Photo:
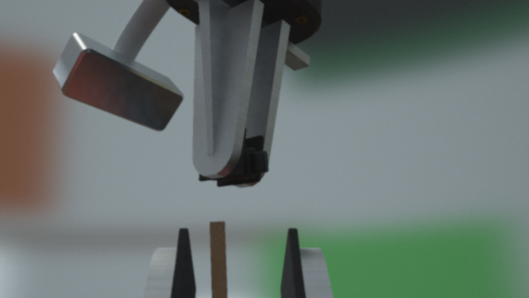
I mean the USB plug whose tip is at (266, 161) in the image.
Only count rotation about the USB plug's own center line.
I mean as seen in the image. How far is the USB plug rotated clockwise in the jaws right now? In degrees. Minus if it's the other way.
-16
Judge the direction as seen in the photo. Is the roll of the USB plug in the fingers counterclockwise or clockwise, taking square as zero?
counterclockwise
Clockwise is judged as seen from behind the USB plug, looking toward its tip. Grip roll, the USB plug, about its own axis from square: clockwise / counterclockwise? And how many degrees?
clockwise, 16 degrees
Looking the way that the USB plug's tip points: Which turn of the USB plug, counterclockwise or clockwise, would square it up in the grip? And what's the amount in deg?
counterclockwise, 16 degrees
